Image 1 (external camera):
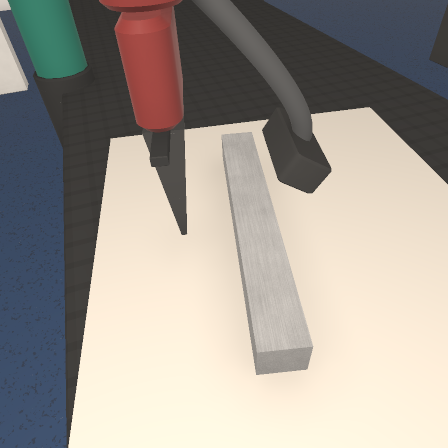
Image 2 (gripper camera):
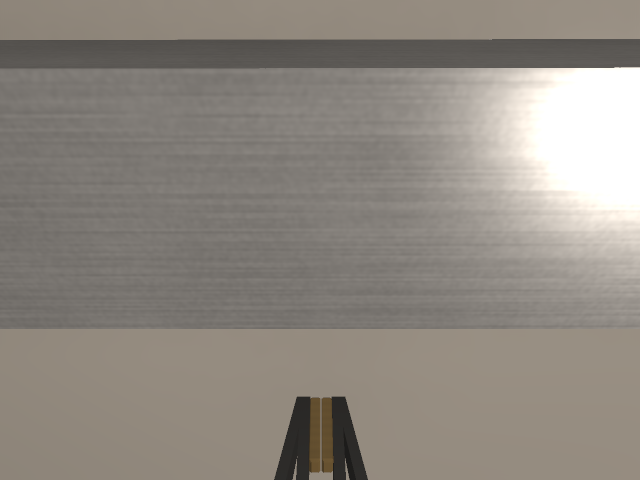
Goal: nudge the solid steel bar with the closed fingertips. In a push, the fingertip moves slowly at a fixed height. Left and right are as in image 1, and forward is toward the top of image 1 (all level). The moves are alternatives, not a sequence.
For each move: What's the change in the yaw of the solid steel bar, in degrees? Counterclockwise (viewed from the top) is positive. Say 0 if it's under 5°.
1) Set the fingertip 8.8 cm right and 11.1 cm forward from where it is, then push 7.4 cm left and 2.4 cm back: 22
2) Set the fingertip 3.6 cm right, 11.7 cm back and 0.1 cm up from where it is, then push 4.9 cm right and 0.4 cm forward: 12
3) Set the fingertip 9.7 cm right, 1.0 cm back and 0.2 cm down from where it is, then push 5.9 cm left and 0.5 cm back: -19
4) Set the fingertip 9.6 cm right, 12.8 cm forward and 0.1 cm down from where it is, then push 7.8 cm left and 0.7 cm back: 17
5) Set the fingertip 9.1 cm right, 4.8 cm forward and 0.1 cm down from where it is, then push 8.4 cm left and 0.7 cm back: 30
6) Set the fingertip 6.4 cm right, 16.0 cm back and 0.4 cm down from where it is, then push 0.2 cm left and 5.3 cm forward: 0
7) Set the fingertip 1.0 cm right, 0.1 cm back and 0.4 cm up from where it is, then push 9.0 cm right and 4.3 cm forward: -24
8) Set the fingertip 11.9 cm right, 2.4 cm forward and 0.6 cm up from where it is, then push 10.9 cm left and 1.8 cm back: 29
